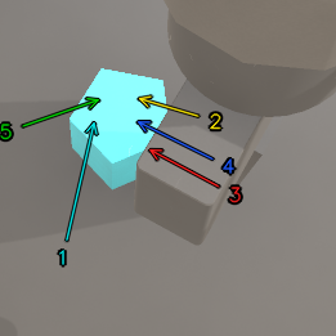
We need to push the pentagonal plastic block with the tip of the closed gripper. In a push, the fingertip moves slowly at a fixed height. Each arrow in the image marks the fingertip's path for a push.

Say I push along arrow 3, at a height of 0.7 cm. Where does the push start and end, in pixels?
From (218, 186) to (150, 150)

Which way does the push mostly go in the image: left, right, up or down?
left

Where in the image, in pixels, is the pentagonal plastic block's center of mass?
(122, 128)

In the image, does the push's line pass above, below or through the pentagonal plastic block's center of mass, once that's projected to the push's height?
Through it

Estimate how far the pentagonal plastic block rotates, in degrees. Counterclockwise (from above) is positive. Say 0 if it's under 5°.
0
